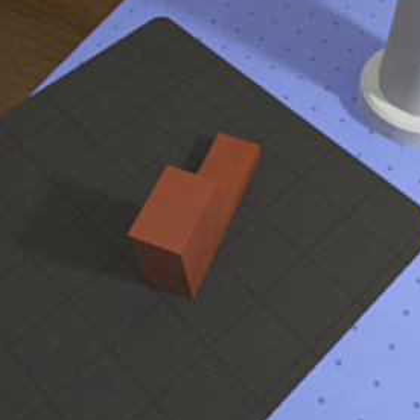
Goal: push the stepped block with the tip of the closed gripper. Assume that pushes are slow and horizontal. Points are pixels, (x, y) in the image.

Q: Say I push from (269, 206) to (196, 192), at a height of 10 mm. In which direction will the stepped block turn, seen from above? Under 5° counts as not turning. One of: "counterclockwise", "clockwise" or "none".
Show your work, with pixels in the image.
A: In the image, it goes mostly left.
The center of mass is at (191, 221). Projected to the push's height, it's at (193, 233).
The push's line passes above the center of mass.
Pushing left, above the center of mass, turns it counterclockwise.
Answer: counterclockwise
